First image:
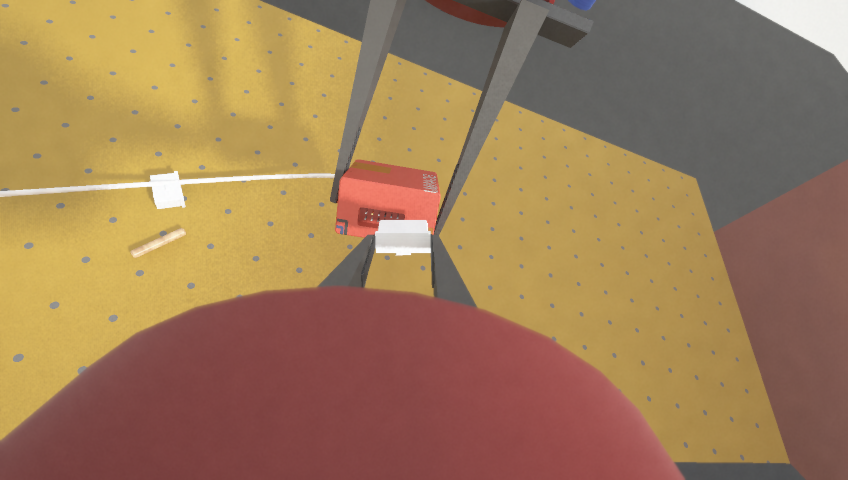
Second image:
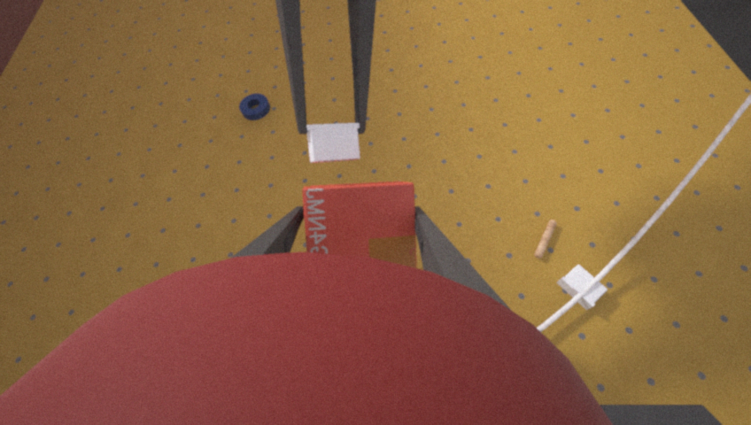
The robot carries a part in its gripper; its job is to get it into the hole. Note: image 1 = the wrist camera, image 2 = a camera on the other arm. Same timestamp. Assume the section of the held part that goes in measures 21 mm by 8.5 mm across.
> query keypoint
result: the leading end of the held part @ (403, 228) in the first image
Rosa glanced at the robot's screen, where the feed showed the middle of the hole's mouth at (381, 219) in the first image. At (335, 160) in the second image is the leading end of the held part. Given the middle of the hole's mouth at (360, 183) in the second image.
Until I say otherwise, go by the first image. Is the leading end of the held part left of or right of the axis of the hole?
right
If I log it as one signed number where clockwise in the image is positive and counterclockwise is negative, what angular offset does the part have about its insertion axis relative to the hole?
-9°
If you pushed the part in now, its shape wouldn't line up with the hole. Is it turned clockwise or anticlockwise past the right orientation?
It's turned anticlockwise past it.
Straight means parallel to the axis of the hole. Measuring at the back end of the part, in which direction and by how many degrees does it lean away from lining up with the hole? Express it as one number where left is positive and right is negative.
-2°
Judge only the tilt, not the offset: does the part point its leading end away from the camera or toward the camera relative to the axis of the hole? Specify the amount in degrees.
toward, 2°
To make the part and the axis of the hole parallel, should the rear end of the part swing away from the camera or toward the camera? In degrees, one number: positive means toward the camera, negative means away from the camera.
2
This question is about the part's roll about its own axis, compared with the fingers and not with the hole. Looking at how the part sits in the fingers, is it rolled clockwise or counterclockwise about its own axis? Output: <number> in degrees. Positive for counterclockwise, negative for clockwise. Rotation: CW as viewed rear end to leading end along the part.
0
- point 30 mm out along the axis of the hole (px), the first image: (374, 244)
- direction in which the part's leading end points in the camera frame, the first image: [-0.04, -0.40, 0.91]
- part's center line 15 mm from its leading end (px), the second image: (331, 126)
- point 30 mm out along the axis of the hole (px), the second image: (356, 116)
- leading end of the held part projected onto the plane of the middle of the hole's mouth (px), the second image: (336, 185)
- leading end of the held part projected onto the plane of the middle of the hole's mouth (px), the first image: (404, 220)
